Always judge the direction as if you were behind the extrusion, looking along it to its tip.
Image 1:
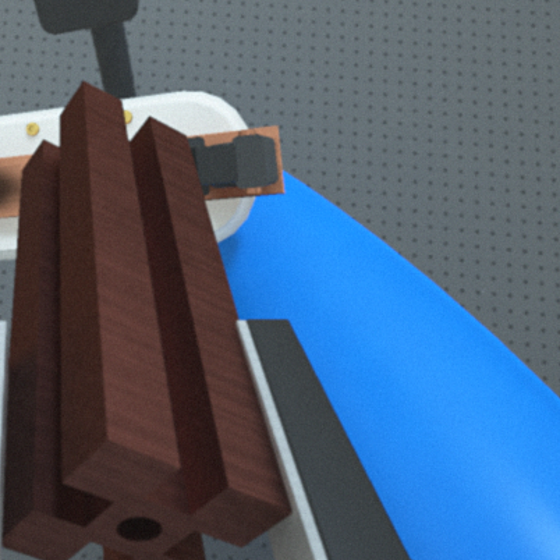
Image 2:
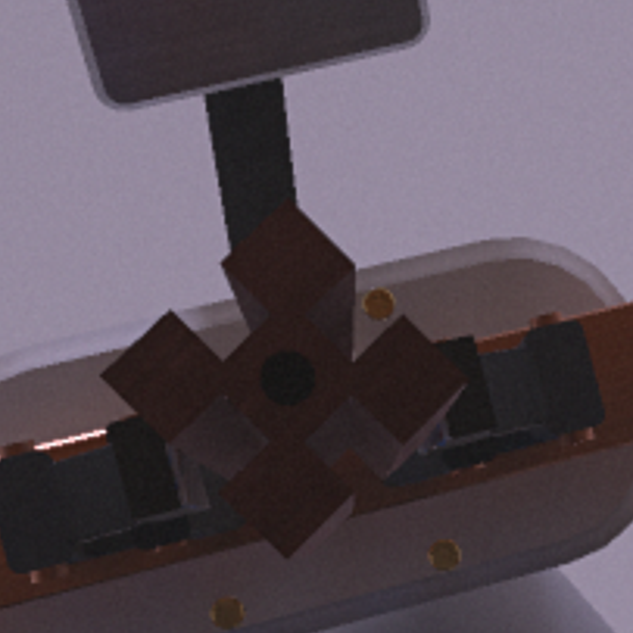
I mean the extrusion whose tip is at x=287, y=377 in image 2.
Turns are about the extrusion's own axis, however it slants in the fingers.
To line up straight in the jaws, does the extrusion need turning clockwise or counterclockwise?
counterclockwise
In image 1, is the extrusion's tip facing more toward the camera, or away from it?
away
